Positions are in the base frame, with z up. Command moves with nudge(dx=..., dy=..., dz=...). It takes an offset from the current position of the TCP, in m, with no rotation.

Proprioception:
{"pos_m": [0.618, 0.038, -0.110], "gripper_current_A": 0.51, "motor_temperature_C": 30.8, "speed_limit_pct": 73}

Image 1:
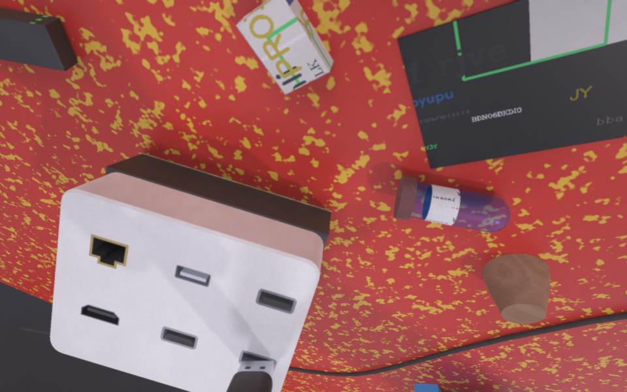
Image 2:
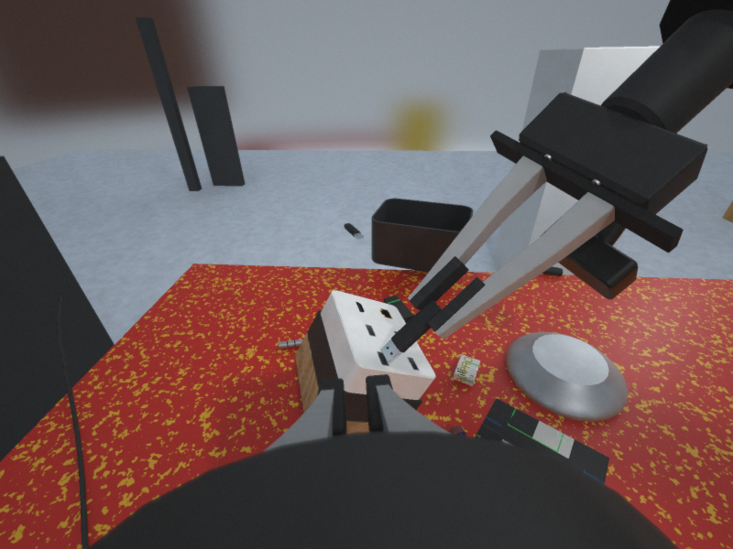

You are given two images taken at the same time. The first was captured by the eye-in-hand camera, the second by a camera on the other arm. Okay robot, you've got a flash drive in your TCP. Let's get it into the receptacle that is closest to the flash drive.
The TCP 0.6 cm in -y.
nudge(dx=0.000, dy=-0.006, dz=0.000)
